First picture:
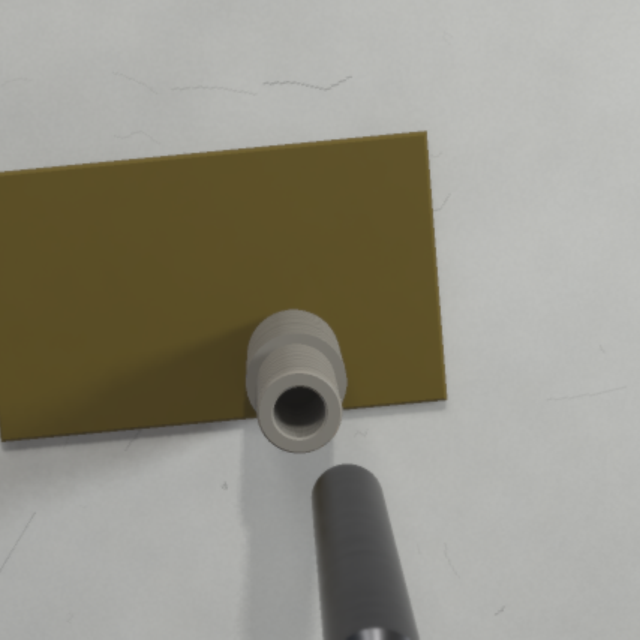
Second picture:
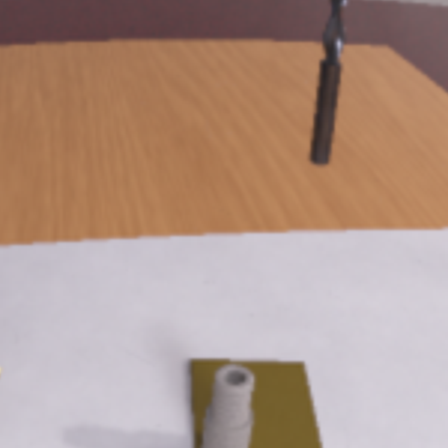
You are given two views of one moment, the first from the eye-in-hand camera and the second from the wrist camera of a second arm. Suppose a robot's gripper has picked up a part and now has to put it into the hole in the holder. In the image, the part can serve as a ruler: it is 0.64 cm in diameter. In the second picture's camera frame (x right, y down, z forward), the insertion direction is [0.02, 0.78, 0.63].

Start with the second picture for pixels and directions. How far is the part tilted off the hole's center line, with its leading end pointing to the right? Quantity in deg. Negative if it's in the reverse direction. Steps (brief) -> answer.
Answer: Leading end at [319, 162]
30 mm back along its center line: [330, 68]
If it were straight, that would be at [330, 68]
The difference has a component of 0.0 px to the left
At about 3.5 px/mm, that's 0.0 / 3.5 = 0.0 mm
Its rear end leans asin(0.0 / 30) = 0° that way
Final answer: 0
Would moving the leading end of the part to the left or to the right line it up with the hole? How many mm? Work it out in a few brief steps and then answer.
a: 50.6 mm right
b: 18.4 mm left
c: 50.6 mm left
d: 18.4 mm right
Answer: Leading end at [319, 162], hole at [234, 376]
Gap along the axis ≈ 87.2 mm
Pushed straight in, it lands at [284, 383]
Its miss has a component of 50.2 px to the right
Scale that way ≈ 2.73 px/mm
Offset = 50.2 / 2.73 = 18.4 mm
Final answer: b
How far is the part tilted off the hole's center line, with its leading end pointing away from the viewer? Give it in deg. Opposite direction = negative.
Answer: -1
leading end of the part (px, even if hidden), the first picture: [346, 495]
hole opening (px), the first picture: [299, 412]
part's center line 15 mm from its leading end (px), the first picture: [358, 565]
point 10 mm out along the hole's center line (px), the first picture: [301, 431]
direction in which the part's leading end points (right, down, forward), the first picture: [0.01, -0.14, 0.99]
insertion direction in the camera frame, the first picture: [0.00, -0.14, 0.99]
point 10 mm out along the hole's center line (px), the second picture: [237, 355]
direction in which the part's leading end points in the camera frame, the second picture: [0.02, 0.78, 0.62]
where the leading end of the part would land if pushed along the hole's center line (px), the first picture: [309, 302]
